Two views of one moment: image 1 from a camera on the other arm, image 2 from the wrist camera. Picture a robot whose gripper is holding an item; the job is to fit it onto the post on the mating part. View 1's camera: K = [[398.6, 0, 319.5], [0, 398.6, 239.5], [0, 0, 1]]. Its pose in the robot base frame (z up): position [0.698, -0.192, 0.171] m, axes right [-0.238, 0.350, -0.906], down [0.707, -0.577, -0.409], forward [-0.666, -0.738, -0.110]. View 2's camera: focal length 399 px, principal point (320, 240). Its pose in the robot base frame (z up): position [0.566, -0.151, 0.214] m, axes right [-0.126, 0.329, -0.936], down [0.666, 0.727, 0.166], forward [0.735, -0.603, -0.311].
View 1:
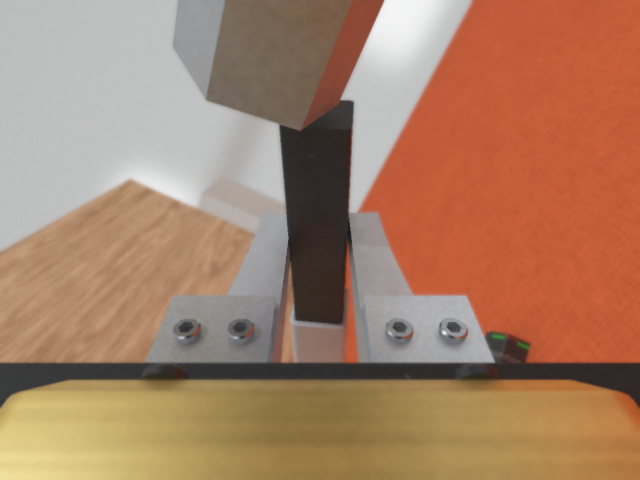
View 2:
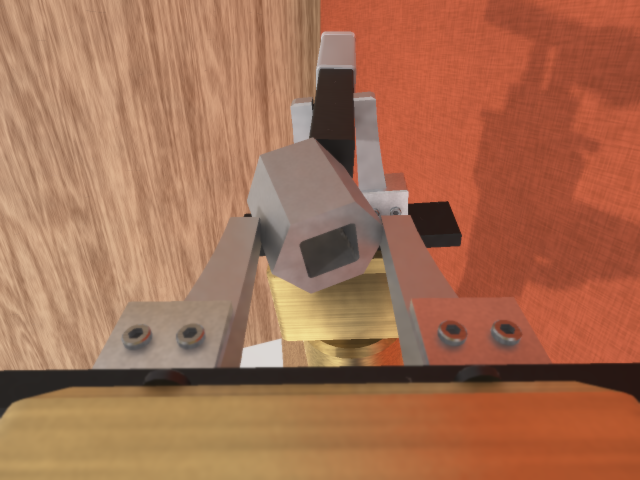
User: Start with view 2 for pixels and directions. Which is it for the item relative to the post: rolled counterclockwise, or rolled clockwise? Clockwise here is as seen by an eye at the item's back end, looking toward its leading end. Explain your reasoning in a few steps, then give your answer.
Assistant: Across its leading end, its midline runs from (249, 199) to (340, 167)
Matched to the post, that would run from (247, 192) to (341, 173)
So it's rolled about 9° counterclockwise
Answer: Counterclockwise
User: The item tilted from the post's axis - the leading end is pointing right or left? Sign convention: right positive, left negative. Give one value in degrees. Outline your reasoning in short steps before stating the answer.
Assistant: Leading end at (295, 183)
20 mm back along its center line: (320, 230)
If it were straight, that would be at (287, 230)
The difference has a component of 32.1 px right
At about 4.2 px/mm, that's 32.1 / 4.2 = 7.6 mm
Its back end leans asin(7.6 / 20) = 22° that way, so its leading end points left
Answer: -22
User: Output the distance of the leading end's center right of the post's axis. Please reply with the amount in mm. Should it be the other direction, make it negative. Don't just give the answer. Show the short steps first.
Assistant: Leading end at (295, 183), post at (331, 159)
Gap along the axis ≈ 7.0 mm
Pushed straight on, it lands at (298, 169)
Its miss has a component of 31.7 px left
Scale that way ≈ 3.53 px/mm
Offset = 31.7 / 3.53 = 9.0 mm
Answer: -9.0
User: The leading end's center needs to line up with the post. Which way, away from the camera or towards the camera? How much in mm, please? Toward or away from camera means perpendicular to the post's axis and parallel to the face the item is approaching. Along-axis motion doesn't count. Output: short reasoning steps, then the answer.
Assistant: View 2: leading end at (295, 183), post at (331, 159)
View 1: leading end at (259, 79), post at (318, 112)
Let g be the gap along the axis, d the offset away from view 2's camera, and s the offset to the right in view 2
s ≈ -9.0 mm
In view 2 it looks 6.8 mm out along the axis: 0.51 g + 0.86 d + 0.07 s = 6.8
In view 1 it looks 5.5 mm out along the axis: 0.92 g - 0.39 d - 0.09 s = 5.5
Solving: g = 7.0 mm, d = 4.5 mm
Answer: 4.5 mm towards
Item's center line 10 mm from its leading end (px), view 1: (277, 18)
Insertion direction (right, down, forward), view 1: [0.01, 0.75, 0.66]
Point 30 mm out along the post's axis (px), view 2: (327, 229)
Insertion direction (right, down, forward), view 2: [0.05, -0.67, 0.74]
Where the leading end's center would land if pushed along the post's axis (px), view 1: (264, 118)
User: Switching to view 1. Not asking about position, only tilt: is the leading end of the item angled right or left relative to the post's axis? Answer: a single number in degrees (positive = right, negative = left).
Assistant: -21
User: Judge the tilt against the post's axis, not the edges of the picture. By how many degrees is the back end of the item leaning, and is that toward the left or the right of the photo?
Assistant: 21°, toward the right.
